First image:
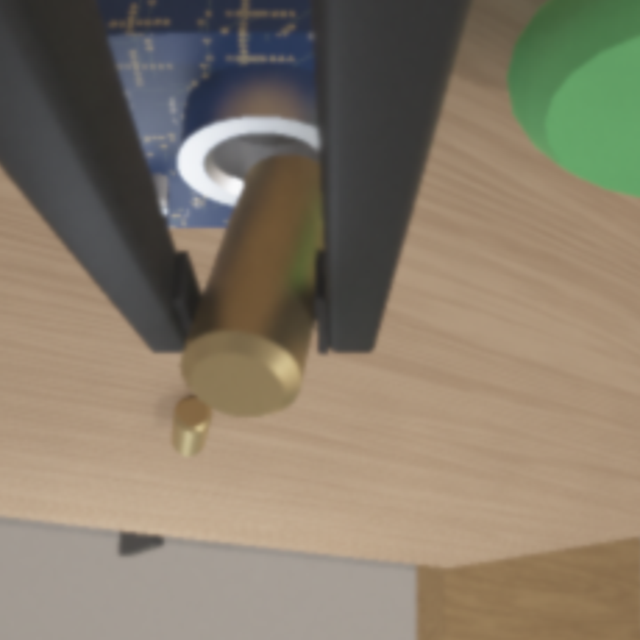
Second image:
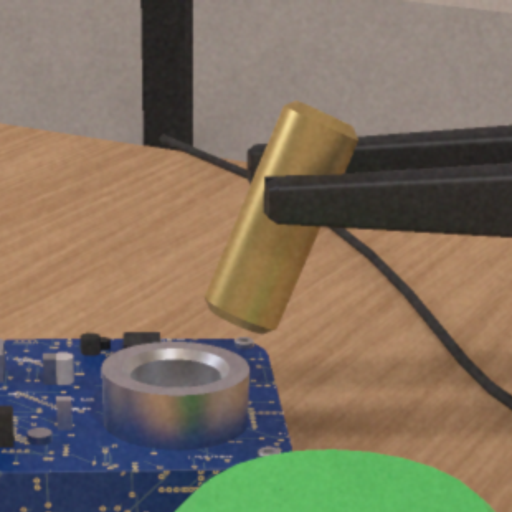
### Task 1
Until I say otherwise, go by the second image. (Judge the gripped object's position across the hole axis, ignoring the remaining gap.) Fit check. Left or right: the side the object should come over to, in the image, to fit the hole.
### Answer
Left

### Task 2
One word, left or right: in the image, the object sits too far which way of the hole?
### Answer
right

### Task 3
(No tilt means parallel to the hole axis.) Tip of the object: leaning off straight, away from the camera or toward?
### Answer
Toward

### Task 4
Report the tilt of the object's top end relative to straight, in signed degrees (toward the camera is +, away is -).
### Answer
-10°

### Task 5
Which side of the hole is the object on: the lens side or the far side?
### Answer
the lens side

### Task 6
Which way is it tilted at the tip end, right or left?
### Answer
left

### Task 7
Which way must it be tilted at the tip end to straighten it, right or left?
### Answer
right

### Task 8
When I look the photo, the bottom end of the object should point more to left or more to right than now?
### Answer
right
